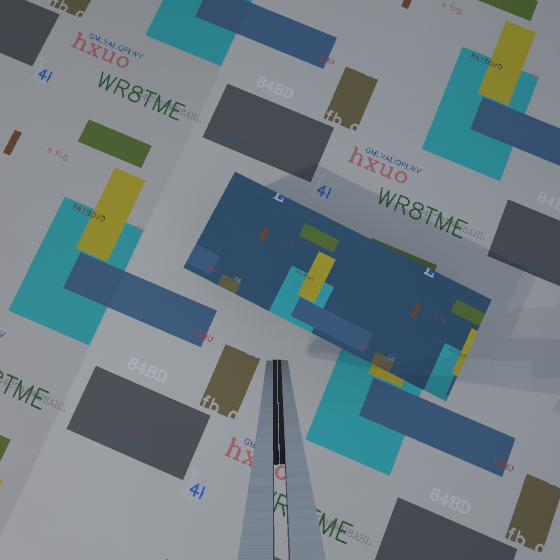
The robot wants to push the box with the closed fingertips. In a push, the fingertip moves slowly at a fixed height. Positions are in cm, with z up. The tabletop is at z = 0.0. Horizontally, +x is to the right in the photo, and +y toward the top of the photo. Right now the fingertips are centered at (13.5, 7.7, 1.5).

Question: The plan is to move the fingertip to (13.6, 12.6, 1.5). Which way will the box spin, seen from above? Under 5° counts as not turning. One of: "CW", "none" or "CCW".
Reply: CW

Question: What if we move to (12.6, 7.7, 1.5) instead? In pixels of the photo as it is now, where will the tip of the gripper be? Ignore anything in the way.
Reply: (256, 365)

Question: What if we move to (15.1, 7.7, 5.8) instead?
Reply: (337, 396)

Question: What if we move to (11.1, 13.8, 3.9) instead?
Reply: (209, 204)

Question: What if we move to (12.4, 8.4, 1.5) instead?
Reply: (252, 350)
